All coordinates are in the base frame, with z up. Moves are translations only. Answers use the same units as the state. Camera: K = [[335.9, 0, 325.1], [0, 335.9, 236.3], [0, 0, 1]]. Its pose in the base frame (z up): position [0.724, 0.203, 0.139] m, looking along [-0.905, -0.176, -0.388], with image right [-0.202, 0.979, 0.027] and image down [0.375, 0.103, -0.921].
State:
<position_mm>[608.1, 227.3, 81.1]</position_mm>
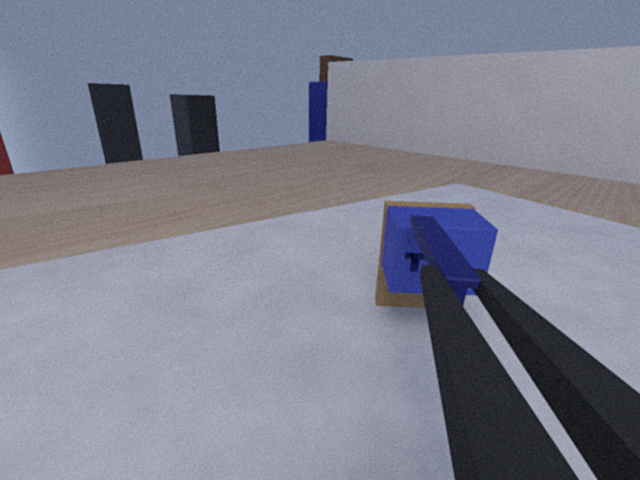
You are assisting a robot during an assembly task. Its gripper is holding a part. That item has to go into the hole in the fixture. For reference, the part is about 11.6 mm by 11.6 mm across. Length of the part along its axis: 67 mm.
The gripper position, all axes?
[608.1, 227.3, 81.1]
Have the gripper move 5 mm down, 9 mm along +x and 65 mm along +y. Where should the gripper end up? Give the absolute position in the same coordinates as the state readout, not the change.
[617.1, 292.3, 76.1]
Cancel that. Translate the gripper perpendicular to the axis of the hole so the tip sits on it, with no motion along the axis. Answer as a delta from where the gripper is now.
[-0.3, 1.9, -24.3]
